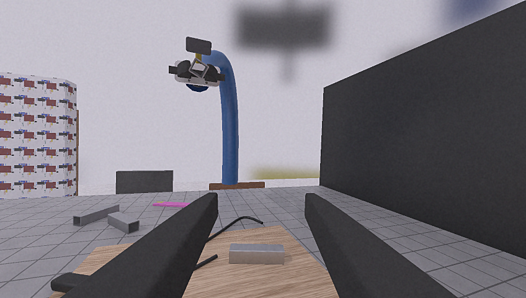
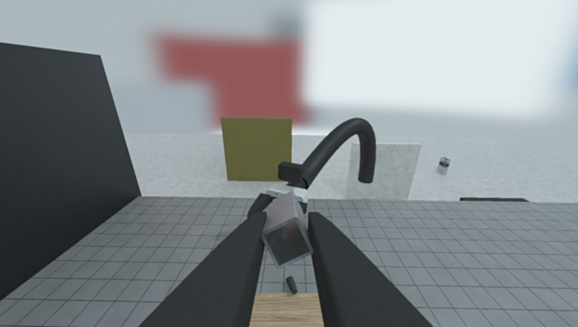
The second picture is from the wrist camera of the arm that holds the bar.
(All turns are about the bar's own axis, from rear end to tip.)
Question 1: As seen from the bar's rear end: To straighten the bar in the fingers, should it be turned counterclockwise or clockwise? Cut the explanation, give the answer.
Clockwise
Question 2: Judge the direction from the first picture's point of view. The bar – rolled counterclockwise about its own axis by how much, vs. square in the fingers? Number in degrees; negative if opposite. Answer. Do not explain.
-26
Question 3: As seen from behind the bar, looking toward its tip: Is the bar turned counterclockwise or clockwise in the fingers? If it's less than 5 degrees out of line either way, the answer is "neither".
Counterclockwise
